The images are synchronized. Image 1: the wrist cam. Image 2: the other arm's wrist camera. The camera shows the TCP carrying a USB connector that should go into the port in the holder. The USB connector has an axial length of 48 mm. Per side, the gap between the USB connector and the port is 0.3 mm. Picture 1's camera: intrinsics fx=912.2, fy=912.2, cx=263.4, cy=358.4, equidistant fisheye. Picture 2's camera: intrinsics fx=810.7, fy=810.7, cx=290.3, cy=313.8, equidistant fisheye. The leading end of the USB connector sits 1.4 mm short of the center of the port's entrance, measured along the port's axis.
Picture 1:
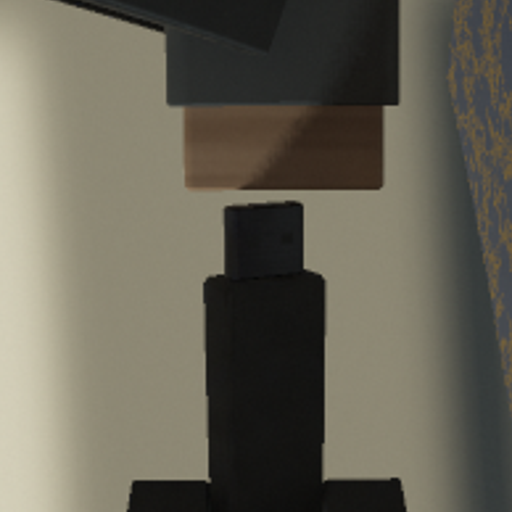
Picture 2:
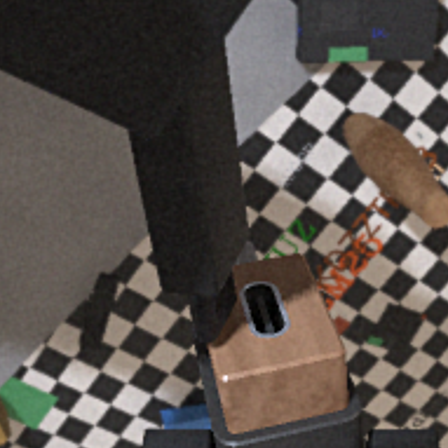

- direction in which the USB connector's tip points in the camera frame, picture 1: [-0.01, -0.96, -0.29]
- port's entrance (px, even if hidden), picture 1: [282, 183]
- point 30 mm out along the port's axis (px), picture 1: [283, 460]
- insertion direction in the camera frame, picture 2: [0.08, 0.78, 0.62]
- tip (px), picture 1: [263, 204]
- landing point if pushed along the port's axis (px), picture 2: [218, 329]
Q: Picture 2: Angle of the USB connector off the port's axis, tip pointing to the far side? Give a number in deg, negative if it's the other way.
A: 0
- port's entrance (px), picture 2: [264, 308]
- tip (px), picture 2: [216, 319]
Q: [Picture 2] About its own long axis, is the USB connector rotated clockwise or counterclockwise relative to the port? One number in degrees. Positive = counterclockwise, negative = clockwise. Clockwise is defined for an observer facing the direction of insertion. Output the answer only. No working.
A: -28
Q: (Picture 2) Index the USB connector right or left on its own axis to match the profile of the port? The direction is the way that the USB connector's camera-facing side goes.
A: right
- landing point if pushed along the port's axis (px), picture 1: [263, 189]
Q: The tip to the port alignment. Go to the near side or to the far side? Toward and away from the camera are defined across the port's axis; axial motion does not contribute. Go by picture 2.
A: far side
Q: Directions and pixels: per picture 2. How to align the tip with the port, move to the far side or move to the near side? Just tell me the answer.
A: far side
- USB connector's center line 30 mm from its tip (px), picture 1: [266, 492]
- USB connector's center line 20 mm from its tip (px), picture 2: [187, 145]
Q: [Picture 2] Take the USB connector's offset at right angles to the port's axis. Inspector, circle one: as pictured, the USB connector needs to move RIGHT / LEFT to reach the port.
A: Right
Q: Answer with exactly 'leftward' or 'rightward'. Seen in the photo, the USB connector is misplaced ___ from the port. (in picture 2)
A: leftward
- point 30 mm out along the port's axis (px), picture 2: [230, 39]
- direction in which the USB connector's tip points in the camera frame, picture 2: [0.08, 0.78, 0.62]
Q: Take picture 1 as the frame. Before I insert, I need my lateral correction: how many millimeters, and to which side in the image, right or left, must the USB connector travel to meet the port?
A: 1.9 mm, right
